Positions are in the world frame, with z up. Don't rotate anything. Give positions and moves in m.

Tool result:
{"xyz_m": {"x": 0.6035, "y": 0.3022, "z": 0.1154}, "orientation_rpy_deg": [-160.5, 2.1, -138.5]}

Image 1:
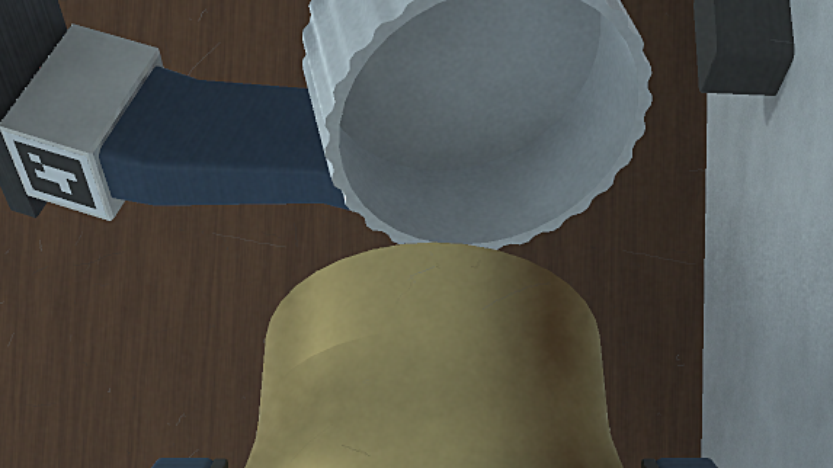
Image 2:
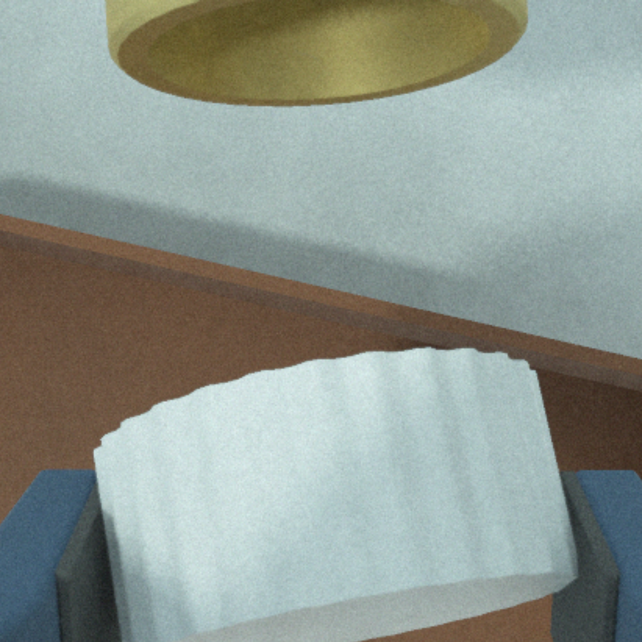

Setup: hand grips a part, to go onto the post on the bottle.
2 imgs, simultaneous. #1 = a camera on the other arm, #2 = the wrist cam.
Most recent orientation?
[-160.5, 2.1, -138.5]
